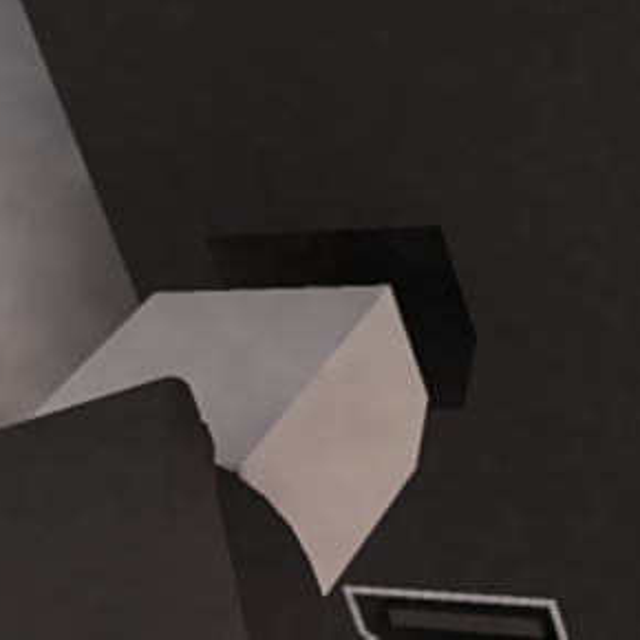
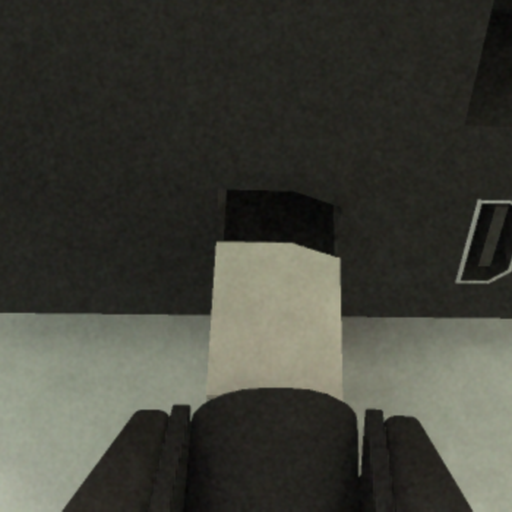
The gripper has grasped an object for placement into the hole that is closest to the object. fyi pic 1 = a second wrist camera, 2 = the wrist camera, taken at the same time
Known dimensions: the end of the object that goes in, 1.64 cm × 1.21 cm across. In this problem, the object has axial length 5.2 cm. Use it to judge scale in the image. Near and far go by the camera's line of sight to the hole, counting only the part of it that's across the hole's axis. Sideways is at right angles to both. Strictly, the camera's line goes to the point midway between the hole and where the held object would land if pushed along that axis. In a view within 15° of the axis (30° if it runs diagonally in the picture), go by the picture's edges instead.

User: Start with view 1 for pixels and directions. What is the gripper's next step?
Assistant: It's lined up and straight, so slide it straight in.
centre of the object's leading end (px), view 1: (302, 376)
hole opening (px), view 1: (349, 321)
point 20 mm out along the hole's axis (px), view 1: (177, 528)
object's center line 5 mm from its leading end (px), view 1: (260, 427)
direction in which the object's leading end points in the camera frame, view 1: [0.45, -0.43, 0.78]
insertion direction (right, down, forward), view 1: [0.45, -0.43, 0.78]
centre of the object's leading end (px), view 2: (277, 286)
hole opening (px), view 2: (279, 239)
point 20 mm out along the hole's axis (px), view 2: (275, 411)
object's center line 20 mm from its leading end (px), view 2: (273, 471)
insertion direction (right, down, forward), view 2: [-0.05, -0.77, 0.64]
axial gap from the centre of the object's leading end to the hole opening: 6.0 mm
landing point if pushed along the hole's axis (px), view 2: (278, 239)
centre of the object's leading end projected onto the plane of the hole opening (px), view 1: (349, 320)
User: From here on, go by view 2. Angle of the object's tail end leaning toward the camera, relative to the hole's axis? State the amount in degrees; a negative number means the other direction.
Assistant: 0
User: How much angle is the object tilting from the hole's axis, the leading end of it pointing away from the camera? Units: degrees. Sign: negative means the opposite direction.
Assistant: 0
